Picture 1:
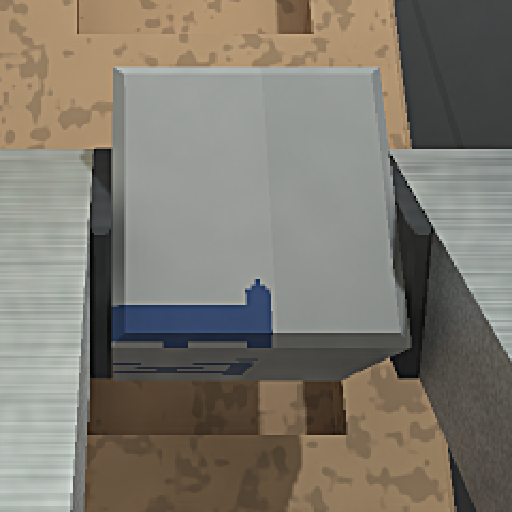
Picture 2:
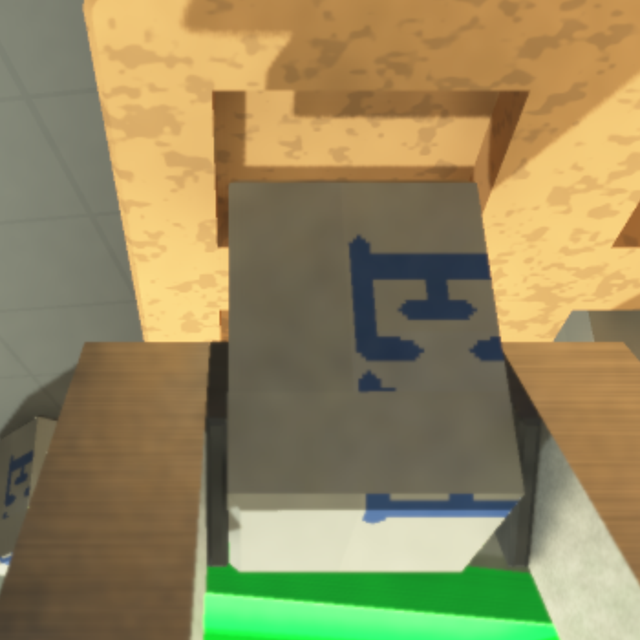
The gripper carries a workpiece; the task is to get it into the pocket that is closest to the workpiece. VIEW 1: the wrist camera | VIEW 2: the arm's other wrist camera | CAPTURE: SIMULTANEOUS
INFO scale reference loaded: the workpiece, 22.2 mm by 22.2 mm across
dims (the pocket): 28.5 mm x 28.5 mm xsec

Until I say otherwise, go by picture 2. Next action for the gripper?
It's lined up and straight, so guide it straight in.
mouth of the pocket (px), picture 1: (203, 291)
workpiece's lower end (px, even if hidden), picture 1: (222, 267)
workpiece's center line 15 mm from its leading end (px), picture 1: (236, 236)
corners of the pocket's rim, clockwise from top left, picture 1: (73, 162), (324, 162), (347, 435), (68, 435)
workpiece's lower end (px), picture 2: (341, 235)
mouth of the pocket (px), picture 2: (355, 177)
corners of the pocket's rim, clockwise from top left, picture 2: (211, 90), (530, 90), (469, 247), (217, 247)
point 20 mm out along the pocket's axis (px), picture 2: (369, 362)
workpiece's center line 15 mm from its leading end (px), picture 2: (351, 378)
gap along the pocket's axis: 5.9 mm
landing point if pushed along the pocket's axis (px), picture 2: (338, 186)
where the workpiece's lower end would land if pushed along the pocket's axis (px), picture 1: (217, 277)

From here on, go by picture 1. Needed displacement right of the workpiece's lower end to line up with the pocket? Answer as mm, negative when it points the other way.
-1.6

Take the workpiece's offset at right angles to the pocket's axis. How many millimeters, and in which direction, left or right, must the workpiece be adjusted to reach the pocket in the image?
1.6 mm, left

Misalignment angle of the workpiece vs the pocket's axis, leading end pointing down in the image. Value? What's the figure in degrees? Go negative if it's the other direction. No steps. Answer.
0
